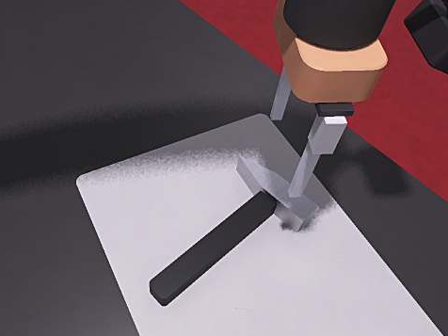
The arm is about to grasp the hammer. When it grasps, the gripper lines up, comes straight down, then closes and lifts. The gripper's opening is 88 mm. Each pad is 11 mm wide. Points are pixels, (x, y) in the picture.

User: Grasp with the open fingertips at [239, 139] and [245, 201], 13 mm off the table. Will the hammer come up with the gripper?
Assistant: No
